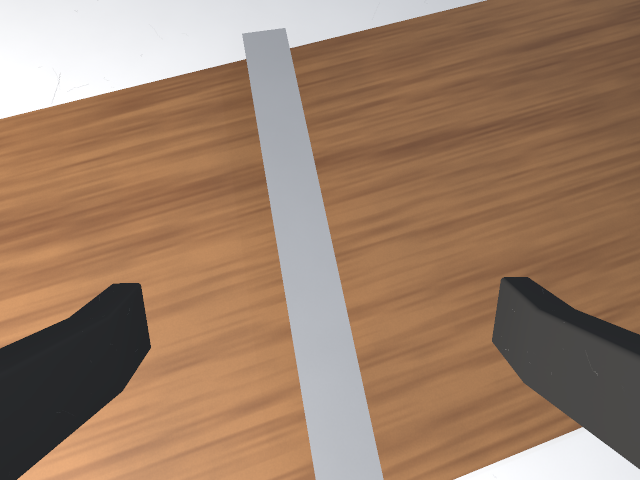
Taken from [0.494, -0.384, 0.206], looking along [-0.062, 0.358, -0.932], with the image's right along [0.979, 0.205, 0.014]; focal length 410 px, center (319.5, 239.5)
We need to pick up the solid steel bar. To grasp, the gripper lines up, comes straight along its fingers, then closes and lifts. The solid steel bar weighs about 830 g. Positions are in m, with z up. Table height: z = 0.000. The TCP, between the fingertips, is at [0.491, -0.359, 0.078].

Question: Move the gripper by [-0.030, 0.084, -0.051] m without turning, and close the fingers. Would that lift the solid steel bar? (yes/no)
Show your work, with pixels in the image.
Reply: Open fingertips: [188, 160] and [404, 158]
Their height above the table: 0.027 m
Way in: clear.
Between the pads: nothing. They close 0.006 m short of it.
Answer: no

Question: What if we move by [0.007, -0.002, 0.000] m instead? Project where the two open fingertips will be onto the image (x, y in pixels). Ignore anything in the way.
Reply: [165, 326] and [517, 320]
